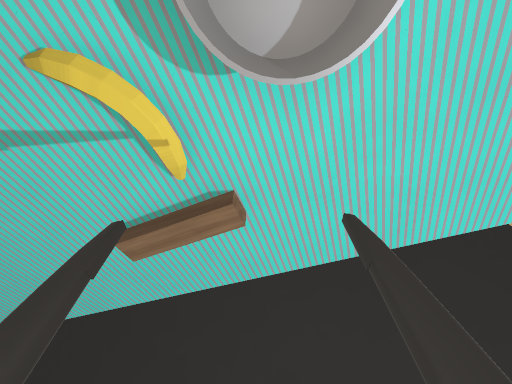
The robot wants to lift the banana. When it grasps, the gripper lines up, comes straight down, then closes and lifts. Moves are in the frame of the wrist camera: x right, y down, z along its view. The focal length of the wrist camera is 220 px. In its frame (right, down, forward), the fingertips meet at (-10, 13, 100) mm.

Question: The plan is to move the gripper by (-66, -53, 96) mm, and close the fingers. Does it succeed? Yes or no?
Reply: Yes

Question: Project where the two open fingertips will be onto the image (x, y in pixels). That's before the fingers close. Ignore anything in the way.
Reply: (114, 148) and (225, 145)
